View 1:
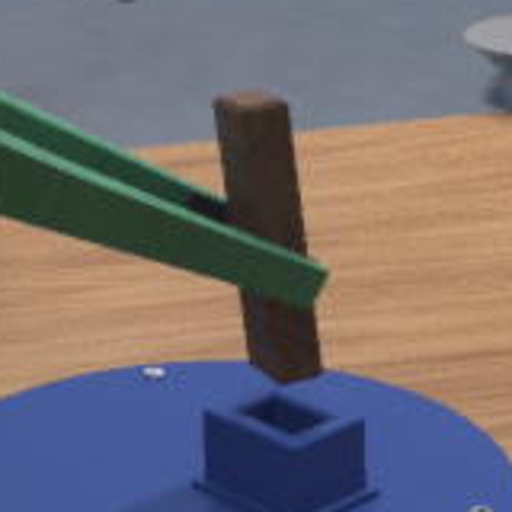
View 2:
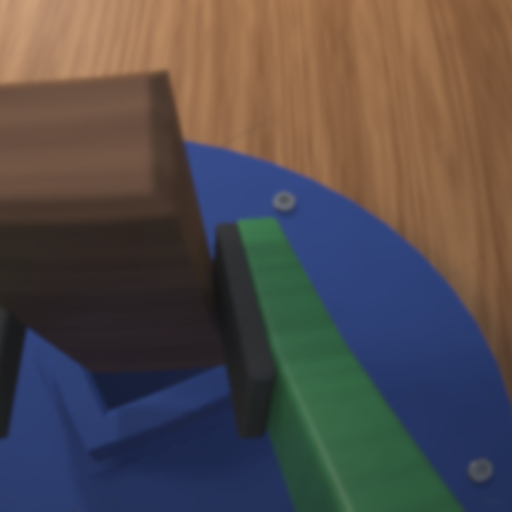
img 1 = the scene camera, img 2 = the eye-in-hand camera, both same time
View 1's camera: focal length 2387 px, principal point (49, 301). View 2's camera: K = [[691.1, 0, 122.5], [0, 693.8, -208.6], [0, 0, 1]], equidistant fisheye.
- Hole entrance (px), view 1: (283, 412)
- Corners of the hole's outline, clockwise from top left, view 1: (235, 408), (272, 392), (331, 416), (293, 433)
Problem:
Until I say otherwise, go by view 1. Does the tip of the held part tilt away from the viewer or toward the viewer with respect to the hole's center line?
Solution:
Toward
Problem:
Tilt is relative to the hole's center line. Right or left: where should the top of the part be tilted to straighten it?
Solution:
right
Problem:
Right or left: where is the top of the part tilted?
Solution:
left
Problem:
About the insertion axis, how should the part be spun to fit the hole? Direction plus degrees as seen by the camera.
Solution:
CCW 23°
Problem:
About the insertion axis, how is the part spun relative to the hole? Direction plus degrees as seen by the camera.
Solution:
CW 23°
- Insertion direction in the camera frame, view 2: [0.04, 0.87, 0.49]
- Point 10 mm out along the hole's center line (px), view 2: (150, 339)
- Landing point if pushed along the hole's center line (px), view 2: (158, 352)
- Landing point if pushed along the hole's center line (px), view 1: (287, 414)
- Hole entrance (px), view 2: (151, 355)
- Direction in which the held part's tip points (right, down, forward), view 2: [0.17, 0.82, 0.54]
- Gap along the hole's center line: 9.5 mm
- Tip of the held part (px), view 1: (286, 372)
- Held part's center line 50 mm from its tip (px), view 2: (65, 198)
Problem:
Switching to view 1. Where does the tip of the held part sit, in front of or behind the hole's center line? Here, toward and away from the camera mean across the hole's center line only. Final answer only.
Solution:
In front
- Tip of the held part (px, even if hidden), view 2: (158, 336)
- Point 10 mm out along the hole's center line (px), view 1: (282, 369)
